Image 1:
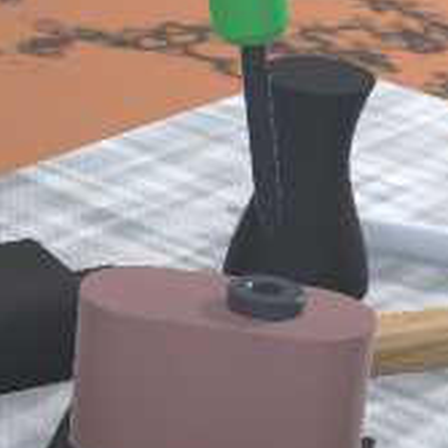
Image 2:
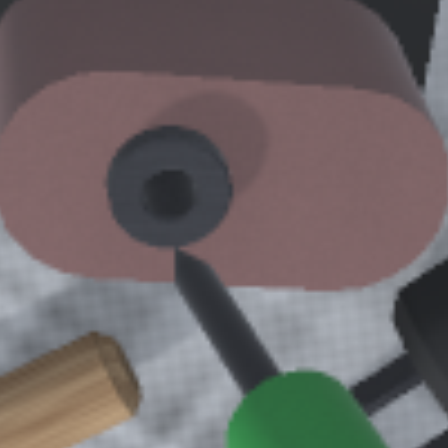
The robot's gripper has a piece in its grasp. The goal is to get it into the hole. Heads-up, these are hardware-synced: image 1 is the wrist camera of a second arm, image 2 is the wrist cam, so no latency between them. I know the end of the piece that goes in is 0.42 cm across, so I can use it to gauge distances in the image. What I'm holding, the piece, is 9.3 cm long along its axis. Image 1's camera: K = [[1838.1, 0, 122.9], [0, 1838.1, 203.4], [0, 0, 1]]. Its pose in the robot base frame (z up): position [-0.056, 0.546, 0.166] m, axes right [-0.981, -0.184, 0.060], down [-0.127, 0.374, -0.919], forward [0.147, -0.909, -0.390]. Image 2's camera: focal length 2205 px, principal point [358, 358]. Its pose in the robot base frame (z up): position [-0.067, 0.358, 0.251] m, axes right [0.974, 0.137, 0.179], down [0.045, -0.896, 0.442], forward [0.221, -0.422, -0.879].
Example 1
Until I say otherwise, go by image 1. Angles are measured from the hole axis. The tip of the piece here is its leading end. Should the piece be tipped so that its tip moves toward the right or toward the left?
Its tip should move toward the left.
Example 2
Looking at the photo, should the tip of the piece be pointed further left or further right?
It should be pointed further left.
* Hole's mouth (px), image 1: [266, 288]
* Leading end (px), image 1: [271, 240]
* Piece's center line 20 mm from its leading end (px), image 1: [260, 123]
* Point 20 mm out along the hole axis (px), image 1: [279, 171]
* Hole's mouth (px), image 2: [171, 195]
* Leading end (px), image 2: [177, 250]
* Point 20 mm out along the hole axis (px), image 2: [190, 289]
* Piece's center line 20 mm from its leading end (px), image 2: [237, 344]
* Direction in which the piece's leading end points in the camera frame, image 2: [-0.35, -0.49, 0.80]
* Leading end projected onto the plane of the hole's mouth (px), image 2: [170, 216]
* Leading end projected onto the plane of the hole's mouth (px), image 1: [267, 282]
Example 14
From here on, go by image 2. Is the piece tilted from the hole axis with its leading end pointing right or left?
Left
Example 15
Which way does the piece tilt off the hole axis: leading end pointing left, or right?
Left
